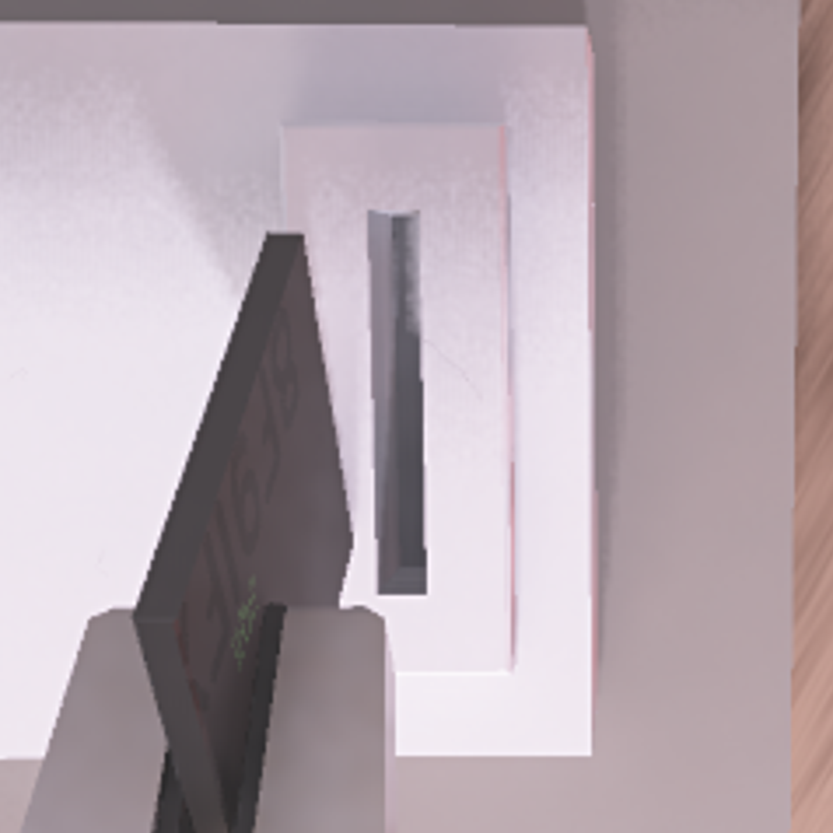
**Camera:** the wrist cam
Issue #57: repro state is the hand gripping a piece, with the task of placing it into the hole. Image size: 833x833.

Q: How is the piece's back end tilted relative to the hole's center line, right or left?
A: left

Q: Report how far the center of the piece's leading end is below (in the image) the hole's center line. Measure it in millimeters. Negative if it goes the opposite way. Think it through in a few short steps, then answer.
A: Leading end at [314, 395], hole at [397, 405]
Gap along the axis ≈ 6.8 mm
Pushed straight in, it lands at [331, 389]
Its miss has a component of 16.9 px up in the image
Scale that way ≈ 15.33 px/mm
Offset = 16.9 / 15.33 = 1.1 mm
Answer: -1.1

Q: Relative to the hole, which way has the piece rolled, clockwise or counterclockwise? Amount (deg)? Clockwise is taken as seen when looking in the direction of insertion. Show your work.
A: Across its leading end, its midline runs from [297, 395] to [331, 396]
Matched to the hole, that would run from [297, 395] to [331, 396]
So it's rolled about 0°
Answer: 0 deg

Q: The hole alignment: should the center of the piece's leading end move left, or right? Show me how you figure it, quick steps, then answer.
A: Leading end at [314, 395], hole at [397, 405]
Gap along the axis ≈ 6.8 mm
Pushed straight in, it lands at [331, 389]
Its miss has a component of 65.5 px left
Scale that way ≈ 15.36 px/mm
Offset = 65.5 / 15.36 = 4.3 mm
Answer: right

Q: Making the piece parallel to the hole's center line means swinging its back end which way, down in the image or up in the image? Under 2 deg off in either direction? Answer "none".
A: up

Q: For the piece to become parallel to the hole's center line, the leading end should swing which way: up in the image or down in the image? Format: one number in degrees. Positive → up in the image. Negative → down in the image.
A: -34

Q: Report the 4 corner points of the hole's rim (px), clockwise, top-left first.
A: [367, 209], [419, 209], [427, 595], [376, 595]

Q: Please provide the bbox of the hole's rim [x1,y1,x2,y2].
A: [367, 209, 427, 595]

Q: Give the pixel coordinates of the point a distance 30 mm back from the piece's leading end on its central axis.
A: [208, 761]

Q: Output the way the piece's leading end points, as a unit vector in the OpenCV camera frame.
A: [0.03, -0.69, 0.72]

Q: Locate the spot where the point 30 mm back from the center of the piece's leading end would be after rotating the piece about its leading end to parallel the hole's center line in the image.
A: [206, 436]
